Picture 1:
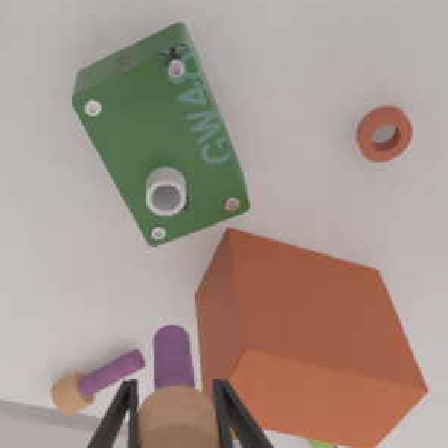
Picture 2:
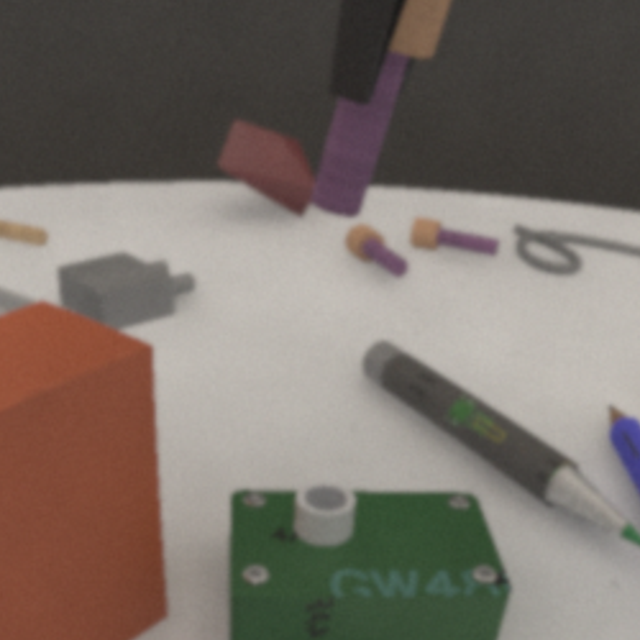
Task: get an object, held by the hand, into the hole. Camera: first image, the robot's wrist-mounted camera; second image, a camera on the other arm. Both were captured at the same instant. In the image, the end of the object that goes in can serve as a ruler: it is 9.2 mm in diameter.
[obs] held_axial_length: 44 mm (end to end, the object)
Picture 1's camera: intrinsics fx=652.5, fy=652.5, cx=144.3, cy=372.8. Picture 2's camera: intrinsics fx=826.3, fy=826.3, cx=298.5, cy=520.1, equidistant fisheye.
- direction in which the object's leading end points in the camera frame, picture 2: [-0.24, 0.73, 0.64]
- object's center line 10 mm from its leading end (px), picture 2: (350, 156)
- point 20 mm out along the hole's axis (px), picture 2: (332, 416)
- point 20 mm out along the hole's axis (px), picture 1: (167, 234)
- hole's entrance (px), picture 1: (166, 198)
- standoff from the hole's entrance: 62.9 mm
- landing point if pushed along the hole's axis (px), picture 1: (166, 205)
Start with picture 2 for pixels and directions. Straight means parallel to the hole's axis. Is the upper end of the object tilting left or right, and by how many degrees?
Right, 12 degrees
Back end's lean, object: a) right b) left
a
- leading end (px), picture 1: (171, 340)
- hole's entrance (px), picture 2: (325, 497)
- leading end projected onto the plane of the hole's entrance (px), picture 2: (315, 495)
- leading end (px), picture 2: (335, 206)
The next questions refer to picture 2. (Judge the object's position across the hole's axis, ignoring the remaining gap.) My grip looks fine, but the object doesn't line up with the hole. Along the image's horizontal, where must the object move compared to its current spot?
To the right of it.
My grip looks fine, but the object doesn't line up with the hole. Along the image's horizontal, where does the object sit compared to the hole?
To the left of it.
